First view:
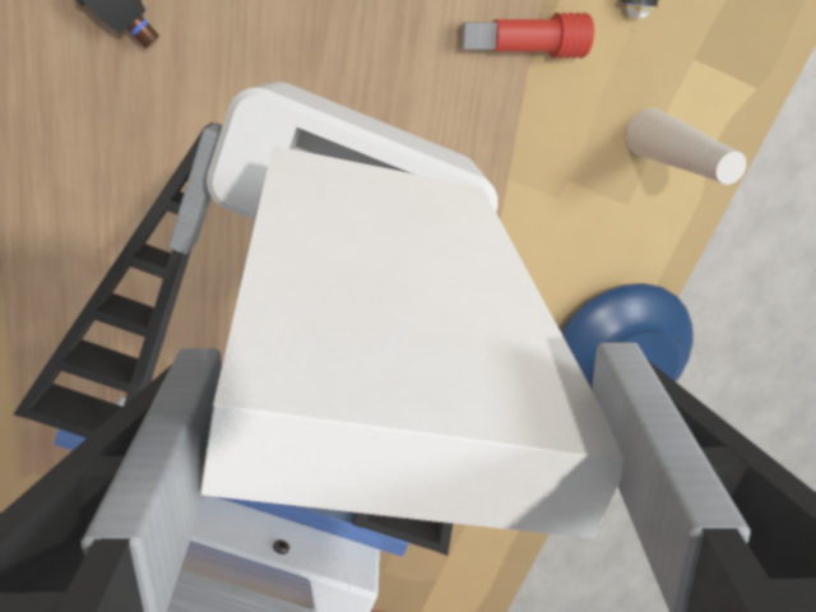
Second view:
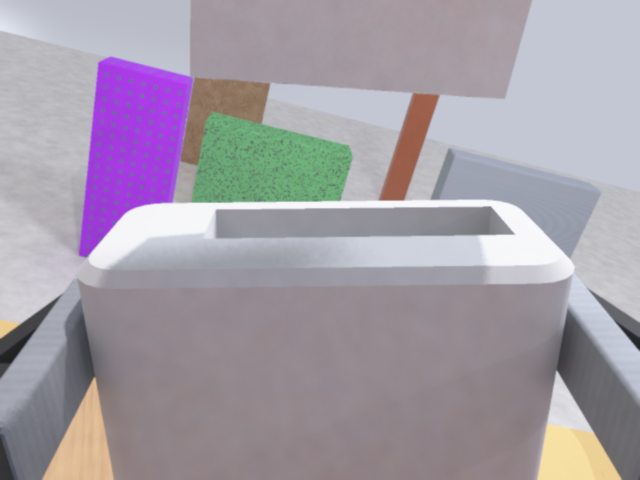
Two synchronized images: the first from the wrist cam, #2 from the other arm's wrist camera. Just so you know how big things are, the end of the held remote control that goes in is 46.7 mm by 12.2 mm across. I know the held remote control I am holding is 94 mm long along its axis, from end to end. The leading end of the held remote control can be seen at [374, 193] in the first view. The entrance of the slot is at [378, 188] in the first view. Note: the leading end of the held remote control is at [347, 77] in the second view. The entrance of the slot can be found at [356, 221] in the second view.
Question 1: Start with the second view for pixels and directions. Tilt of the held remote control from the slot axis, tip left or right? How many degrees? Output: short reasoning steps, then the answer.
Tip at [347, 77]
10 mm back along its center line: [357, 8]
If it were straight, that would be at [348, 7]
The difference has a component of 9.0 px right
At about 6.9 px/mm, that's 9.0 / 6.9 = 1.3 mm
Its back end leans asin(1.3 / 10) = 7° that way, so its tip points left
Answer: left, 7 deg
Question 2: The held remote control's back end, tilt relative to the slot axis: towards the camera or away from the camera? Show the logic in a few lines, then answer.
If it were straight, the held remote control would be seen about 83° from end-on
It's seen about 76° from end-on
Its back end leans 83 - 76 = 7° towards the camera, so its tip points away from the camera
Answer: towards
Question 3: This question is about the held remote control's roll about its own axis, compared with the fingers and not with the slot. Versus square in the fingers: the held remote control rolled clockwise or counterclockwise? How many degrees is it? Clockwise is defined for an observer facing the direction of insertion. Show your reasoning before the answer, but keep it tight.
Across its tip, its midline runs from [190, 65] to [488, 88]
Square in the fingers, that would run from [194, 76] to [471, 78]
So it's rolled about 14° clockwise
Answer: clockwise, 14 deg
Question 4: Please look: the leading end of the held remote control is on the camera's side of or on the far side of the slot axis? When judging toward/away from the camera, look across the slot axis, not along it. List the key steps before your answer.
Tip at [347, 77], slot at [356, 221]
Gap along the axis ≈ 22.5 mm
Pushed straight in, it lands at [345, 216]
Its miss has a component of 4.7 px away from the camera
Scale that way ≈ 2.1 px/mm
Offset = 4.7 / 2.1 = 2.2 mm
Answer: far side
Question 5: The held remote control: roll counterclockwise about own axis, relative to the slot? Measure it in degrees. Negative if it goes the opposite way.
9
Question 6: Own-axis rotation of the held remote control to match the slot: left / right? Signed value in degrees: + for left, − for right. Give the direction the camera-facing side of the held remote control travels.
9
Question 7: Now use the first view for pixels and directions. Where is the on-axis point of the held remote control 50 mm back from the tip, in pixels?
[391, 297]
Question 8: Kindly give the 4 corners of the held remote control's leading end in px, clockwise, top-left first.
[273, 145], [482, 187], [467, 237], [264, 199]
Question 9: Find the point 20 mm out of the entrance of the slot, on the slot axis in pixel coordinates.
[377, 203]
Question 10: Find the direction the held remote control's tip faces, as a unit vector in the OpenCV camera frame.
[-0.09, -0.47, 0.88]
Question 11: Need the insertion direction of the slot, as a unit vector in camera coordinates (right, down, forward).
[-0.03, -0.32, 0.95]
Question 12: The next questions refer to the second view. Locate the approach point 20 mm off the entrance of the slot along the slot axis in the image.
[358, 96]
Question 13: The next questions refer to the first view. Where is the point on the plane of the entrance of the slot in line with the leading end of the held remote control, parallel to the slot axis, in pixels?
[375, 177]
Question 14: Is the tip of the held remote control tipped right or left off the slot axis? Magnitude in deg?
left, 4 deg
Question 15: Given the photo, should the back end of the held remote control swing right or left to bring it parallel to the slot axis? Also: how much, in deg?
left, 4 deg
